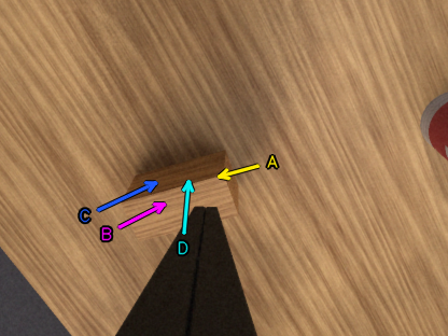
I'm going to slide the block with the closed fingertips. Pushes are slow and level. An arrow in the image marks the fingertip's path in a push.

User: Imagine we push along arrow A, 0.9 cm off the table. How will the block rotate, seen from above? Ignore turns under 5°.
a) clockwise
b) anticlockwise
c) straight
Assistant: c
